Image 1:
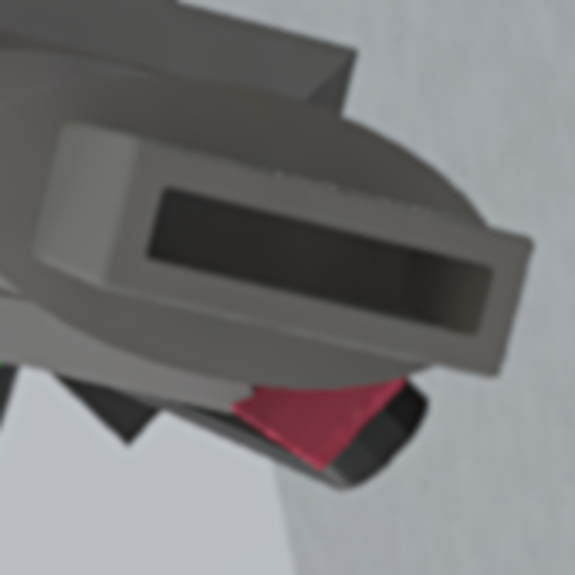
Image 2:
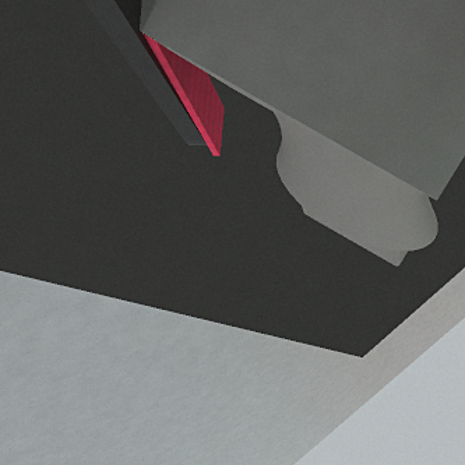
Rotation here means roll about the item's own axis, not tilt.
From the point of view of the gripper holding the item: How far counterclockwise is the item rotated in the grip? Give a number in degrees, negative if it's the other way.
-29.8
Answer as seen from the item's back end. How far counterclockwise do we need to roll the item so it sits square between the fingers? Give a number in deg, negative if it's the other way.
29.8
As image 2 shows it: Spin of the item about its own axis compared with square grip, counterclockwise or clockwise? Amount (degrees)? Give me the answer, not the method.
Clockwise, 29.8 deg
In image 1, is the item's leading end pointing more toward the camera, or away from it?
Toward
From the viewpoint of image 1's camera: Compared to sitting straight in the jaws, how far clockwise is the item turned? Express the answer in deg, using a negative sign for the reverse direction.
-29.8
